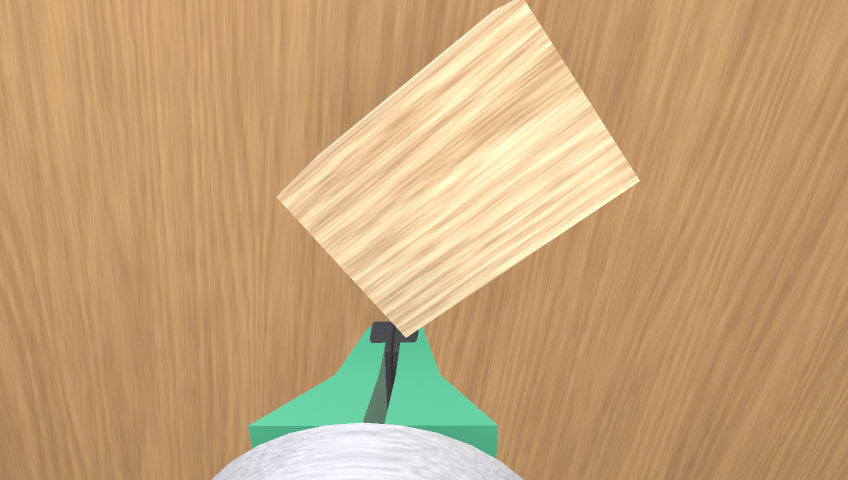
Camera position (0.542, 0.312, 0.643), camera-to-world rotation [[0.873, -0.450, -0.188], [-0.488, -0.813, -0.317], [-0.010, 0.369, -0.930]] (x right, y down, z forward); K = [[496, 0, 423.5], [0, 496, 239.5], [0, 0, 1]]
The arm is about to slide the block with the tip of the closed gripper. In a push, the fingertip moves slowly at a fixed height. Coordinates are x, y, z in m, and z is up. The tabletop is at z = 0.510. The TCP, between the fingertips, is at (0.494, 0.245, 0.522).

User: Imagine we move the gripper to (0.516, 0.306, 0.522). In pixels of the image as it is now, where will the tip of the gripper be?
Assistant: (346, 123)

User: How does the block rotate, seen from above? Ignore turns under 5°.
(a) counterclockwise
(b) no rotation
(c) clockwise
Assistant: c
